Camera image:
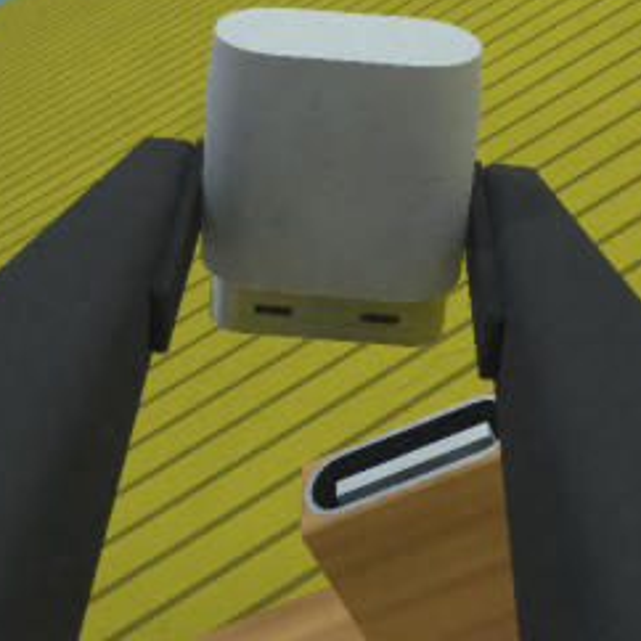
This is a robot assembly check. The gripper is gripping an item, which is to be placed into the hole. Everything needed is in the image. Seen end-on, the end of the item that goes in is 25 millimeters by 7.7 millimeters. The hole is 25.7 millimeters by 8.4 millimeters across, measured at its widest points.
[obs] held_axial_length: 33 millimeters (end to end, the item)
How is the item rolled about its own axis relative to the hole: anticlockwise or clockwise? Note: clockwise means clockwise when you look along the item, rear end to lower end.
Clockwise

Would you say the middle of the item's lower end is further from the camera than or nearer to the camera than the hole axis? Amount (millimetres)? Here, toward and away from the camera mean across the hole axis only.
Nearer, 7.3 mm

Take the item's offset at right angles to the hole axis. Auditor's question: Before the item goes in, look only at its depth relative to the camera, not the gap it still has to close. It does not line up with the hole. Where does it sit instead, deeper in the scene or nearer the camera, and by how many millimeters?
Nearer the camera, 7.3 mm

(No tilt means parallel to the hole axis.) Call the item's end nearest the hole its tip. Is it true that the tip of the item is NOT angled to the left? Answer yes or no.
no

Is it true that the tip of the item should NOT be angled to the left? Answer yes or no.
yes

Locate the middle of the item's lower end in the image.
[326, 319]

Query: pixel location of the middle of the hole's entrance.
[408, 454]

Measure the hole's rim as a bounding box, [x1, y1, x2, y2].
[312, 400, 508, 509]

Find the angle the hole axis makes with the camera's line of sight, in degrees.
52.2 deg

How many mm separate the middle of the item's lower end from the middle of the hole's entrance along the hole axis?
25.7 mm

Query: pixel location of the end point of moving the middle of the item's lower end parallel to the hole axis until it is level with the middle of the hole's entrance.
[426, 492]

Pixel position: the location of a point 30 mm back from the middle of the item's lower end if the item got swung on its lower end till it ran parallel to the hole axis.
[192, 89]
